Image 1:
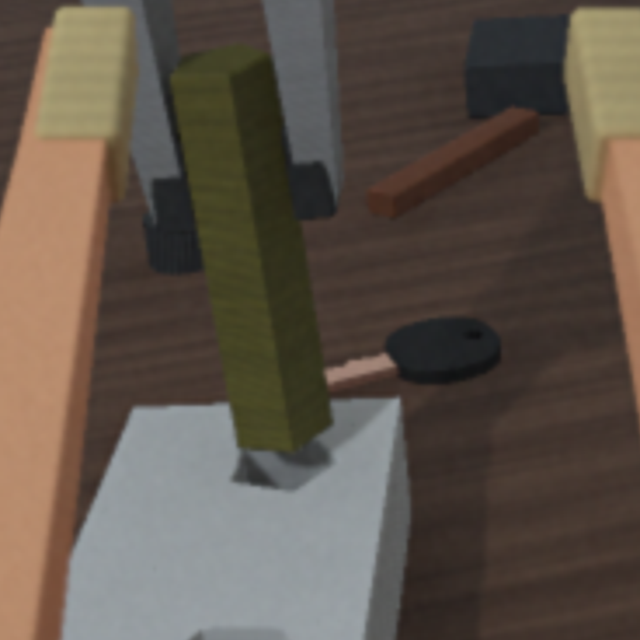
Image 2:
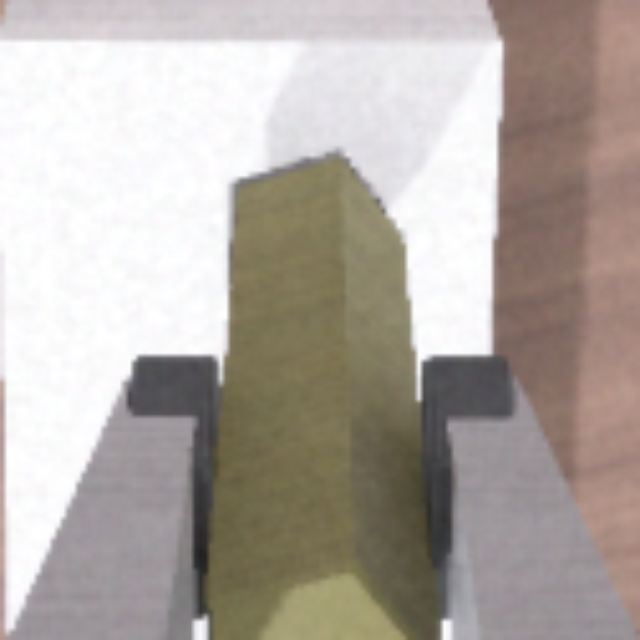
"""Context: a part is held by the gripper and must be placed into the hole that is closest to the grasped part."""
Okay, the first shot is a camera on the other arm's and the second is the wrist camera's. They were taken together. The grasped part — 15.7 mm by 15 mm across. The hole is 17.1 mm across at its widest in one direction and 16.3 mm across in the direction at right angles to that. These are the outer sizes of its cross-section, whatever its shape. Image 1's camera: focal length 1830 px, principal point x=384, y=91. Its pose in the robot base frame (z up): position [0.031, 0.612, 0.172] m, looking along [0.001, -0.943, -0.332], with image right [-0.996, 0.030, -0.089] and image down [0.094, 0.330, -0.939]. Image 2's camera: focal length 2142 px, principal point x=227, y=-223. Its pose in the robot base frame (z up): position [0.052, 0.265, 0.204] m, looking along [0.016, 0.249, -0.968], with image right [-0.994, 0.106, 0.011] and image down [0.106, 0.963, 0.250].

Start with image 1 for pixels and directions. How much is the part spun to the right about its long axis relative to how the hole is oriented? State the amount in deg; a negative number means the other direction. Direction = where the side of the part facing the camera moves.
+1

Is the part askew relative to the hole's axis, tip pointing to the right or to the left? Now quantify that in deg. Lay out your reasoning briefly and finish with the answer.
Tip at x=283, y=431
50 mm back along its center line: x=232, y=137
If it were straight, that would be at x=247, y=138
The difference has a component of 15.0 px to the left
At about 6.66 px/mm, that's 15.0 / 6.66 = 2.3 mm
Its tail end leans asin(2.3 / 50) = 3° that way, so its tip points to the right
So: 3° right

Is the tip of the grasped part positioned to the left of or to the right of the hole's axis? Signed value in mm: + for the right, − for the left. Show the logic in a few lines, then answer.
Tip at x=283, y=431, hole at x=283, y=461
Gap along the axis ≈ 4.2 mm
Pushed straight in, it lands at x=286, y=454
Its miss has a component of 3.6 px to the right
Scale that way ≈ 6.29 px/mm
Offset = 3.6 / 6.29 = 0.6 mm
So: +0.6

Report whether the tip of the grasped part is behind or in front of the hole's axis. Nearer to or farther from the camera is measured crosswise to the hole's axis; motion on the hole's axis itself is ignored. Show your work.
Image 1: tip at x=283, y=431, hole at x=283, y=461
Image 2: tip at x=312, y=235, hole at x=308, y=236
Let g be the gap along the axis, d the offset away from image 1's camera, and s the offset to the right in image 1
s ≈ 0.6 mm
In image 1 it looks 4.6 mm out along the axis: 0.86 g + 0.5 d = 4.6
In image 2 it looks 0.0 mm out along the axis: 0.45 g - 0.89 d - 0.08 s = 0.0
Solving: g = 4.2 mm, d = 2.0 mm
So: behind
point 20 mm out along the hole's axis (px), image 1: x=269, y=348
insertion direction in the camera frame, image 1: [0.09, 0.94, 0.33]
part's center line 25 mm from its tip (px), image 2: x=312, y=374
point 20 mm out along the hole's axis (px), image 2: x=319, y=345
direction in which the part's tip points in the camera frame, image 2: [0.04, -0.23, 0.97]
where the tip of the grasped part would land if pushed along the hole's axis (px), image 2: x=310, y=215

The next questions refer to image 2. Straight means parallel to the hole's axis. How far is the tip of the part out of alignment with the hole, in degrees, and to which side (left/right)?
3 degrees, right

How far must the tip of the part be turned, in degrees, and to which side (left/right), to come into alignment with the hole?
3 degrees, left
